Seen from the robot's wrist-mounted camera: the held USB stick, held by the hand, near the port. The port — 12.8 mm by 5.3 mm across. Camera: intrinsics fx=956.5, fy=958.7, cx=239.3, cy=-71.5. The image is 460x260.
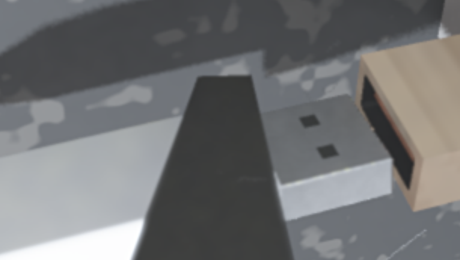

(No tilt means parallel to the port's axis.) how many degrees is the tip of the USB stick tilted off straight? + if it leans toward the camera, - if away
+2°

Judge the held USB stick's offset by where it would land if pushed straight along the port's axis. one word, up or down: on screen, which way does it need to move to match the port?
up

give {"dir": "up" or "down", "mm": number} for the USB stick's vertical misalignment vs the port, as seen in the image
{"dir": "down", "mm": 1}
